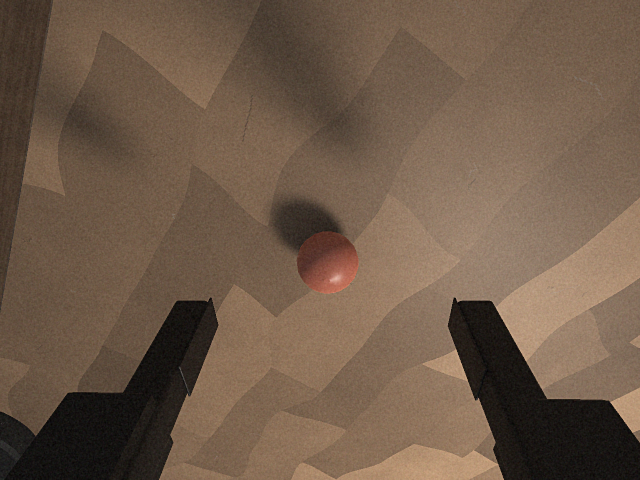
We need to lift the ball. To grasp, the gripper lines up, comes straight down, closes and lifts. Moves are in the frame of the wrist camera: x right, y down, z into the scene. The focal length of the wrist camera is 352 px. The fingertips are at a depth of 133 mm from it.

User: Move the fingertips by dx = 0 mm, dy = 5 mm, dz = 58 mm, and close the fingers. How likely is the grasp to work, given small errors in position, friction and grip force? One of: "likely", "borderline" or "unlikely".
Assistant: unlikely

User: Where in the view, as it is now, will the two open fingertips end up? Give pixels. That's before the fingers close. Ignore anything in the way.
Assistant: (246, 298) and (410, 298)

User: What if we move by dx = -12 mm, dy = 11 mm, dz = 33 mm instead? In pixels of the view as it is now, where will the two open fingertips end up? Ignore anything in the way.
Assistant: (211, 320) and (399, 321)

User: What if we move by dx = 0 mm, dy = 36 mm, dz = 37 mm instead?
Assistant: (238, 369) and (421, 371)

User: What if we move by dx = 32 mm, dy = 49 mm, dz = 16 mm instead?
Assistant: (300, 417) and (512, 421)
